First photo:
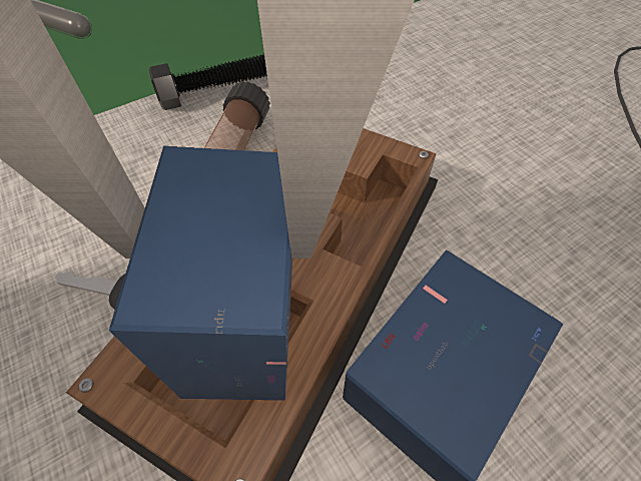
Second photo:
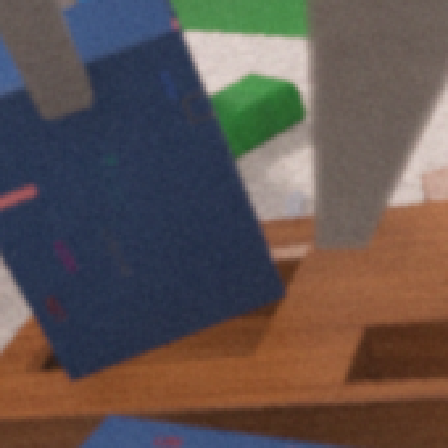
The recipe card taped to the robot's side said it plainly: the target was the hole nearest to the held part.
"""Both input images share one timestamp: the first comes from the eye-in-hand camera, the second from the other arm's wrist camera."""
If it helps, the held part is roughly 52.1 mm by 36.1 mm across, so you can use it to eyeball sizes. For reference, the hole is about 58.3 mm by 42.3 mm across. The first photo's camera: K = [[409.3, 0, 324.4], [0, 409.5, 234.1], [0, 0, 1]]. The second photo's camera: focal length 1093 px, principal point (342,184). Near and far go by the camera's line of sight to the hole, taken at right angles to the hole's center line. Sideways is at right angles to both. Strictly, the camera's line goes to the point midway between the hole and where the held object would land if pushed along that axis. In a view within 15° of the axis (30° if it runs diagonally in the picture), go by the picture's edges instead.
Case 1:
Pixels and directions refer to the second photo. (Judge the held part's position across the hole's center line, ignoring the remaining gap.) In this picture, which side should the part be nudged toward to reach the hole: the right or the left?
It should be nudged toward the left.
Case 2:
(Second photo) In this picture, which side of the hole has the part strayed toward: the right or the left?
It has strayed toward the right.
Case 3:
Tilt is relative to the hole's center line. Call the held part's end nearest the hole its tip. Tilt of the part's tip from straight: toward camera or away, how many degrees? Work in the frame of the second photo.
Away, 4°
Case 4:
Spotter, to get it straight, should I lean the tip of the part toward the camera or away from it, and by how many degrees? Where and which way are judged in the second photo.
Toward the camera, 4°
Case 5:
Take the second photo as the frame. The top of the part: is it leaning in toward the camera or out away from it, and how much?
In toward the camera, 4 degrees
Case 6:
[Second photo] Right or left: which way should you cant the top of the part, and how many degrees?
Right, 3 degrees
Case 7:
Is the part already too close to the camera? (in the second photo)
Yes
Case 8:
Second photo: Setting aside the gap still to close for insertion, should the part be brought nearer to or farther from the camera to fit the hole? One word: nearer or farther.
farther
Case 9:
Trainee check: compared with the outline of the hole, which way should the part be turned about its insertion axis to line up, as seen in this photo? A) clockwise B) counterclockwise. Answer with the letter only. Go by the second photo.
A
